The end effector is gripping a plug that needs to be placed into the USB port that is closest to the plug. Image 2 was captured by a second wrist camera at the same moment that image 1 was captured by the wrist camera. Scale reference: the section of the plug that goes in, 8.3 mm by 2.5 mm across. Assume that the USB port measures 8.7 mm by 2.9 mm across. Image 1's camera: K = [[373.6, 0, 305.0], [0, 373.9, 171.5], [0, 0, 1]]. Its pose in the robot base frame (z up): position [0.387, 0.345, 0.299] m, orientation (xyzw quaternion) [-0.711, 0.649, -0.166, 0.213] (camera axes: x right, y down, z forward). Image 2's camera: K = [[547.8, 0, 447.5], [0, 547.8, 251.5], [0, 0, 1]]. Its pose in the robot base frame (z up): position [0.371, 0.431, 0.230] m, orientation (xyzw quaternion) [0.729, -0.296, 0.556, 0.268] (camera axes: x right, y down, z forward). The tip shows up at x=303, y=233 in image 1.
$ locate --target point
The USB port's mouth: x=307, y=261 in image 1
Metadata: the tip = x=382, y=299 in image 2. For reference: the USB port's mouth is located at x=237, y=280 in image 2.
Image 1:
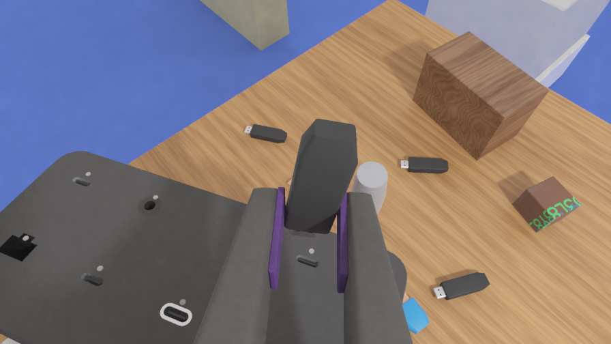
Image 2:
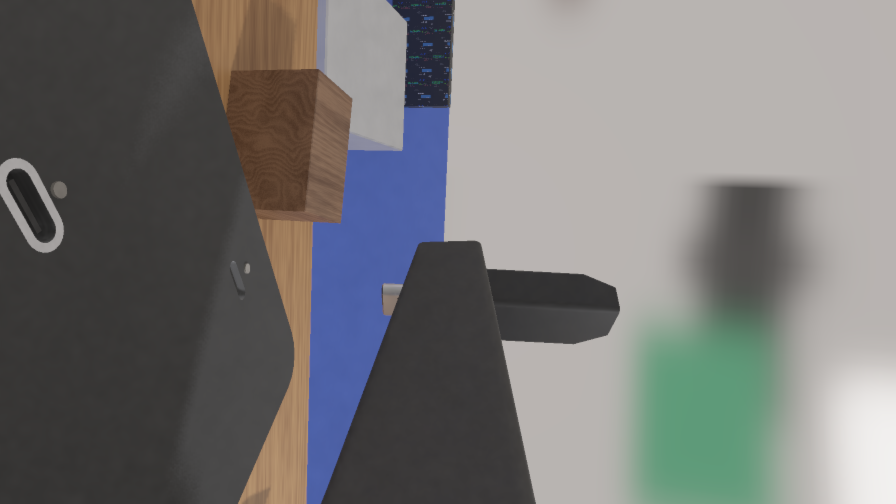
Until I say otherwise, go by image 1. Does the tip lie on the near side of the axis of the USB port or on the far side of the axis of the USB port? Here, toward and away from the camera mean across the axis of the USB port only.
Near side
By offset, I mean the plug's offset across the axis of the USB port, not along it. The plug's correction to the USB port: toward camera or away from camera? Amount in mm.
Away from camera, 6 mm.
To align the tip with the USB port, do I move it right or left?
Right
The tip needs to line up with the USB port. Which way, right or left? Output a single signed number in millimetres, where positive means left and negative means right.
-2
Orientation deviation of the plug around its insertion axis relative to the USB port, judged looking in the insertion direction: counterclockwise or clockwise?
counterclockwise
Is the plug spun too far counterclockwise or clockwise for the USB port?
Counterclockwise
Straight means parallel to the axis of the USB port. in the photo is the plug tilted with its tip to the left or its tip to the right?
left
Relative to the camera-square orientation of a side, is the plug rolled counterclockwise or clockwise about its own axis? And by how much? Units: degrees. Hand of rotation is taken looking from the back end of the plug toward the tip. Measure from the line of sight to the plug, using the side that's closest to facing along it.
Counterclockwise, 12°
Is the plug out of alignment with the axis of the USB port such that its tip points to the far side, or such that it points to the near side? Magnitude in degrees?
Near side, 1°
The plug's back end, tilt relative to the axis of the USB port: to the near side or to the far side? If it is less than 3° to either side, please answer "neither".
neither
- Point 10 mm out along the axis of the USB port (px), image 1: x=308, y=248
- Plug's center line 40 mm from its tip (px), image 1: x=333, y=136
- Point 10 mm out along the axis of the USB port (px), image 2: x=286, y=279
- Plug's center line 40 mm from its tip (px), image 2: x=600, y=311
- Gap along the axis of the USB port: 30 mm
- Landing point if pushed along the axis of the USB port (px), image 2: x=224, y=301
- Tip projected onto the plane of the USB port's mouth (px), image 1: x=302, y=276
